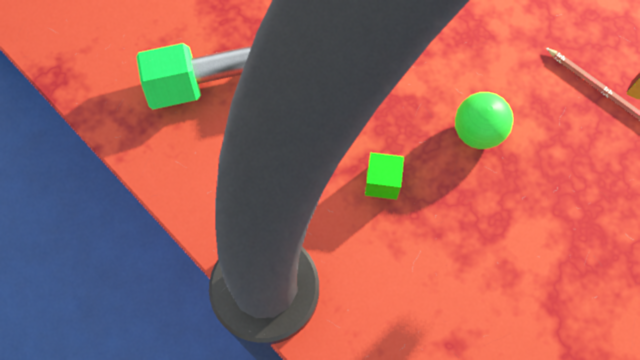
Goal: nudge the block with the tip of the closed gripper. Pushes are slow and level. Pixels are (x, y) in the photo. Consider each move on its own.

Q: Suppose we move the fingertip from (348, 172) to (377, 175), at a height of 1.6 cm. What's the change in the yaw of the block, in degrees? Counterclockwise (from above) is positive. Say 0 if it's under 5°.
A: 0

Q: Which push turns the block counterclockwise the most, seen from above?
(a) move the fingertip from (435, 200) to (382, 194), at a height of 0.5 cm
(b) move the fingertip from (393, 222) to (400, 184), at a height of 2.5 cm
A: (b)
